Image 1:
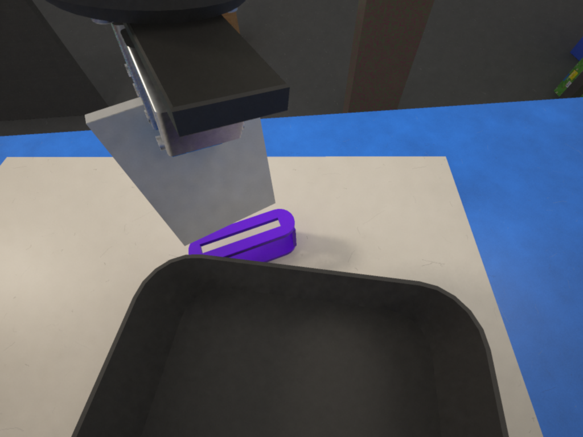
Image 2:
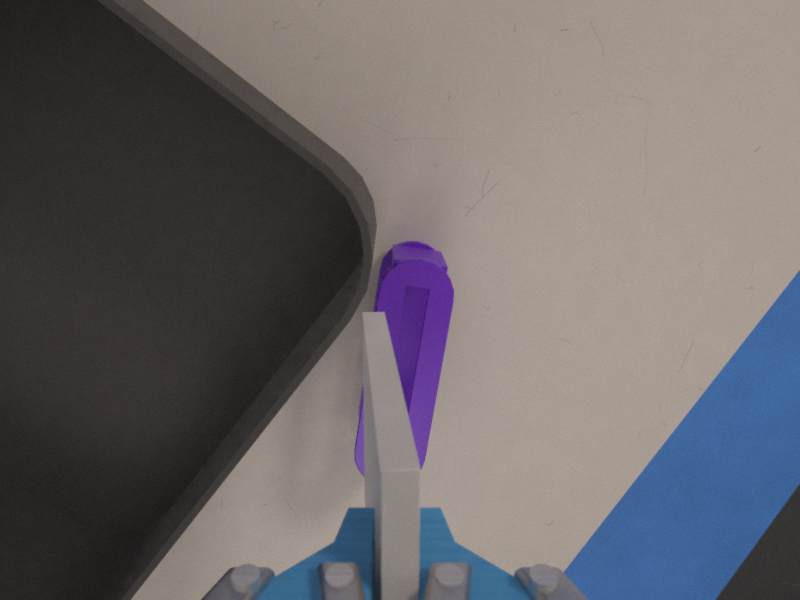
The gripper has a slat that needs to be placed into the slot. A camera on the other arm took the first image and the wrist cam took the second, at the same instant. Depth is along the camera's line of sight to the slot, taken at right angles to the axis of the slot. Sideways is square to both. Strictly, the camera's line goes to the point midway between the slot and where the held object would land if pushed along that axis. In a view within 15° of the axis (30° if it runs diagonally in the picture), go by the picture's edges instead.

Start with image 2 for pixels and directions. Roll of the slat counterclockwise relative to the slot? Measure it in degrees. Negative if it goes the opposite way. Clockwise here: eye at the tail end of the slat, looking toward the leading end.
+9
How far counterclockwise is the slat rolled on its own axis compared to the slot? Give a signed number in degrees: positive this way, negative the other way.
+9
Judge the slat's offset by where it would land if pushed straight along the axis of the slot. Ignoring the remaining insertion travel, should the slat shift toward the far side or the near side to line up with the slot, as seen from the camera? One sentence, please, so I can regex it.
It should shift toward the far side.
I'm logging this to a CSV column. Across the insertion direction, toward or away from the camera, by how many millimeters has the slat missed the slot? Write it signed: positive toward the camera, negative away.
2.9
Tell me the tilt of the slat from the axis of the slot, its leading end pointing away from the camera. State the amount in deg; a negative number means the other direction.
-1
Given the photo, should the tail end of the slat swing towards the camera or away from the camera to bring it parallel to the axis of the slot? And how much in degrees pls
towards, 1 degree
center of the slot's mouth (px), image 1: (240, 234)
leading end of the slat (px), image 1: (230, 220)
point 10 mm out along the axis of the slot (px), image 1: (238, 228)
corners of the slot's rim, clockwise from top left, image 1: (199, 244), (277, 217), (281, 225), (201, 253)
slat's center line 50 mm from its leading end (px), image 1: (204, 161)
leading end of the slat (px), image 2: (374, 413)
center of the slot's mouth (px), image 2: (403, 375)
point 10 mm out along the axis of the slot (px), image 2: (404, 385)
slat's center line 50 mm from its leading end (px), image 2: (385, 513)
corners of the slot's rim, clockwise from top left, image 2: (406, 285), (429, 288), (401, 458), (378, 455)
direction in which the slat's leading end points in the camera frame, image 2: [-0.08, -0.27, 0.96]
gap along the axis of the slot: 38.5 mm
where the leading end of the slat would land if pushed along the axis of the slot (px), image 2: (376, 367)
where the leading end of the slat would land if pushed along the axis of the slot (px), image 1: (242, 246)
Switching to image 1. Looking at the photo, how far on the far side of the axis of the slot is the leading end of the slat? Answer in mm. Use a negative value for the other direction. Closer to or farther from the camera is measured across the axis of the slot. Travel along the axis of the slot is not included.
-9.5
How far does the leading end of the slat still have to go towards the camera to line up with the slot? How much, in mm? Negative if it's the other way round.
-9.5
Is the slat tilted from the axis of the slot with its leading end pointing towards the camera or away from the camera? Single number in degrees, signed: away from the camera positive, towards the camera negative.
-4
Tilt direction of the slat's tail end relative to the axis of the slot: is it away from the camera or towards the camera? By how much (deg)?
away, 4 degrees
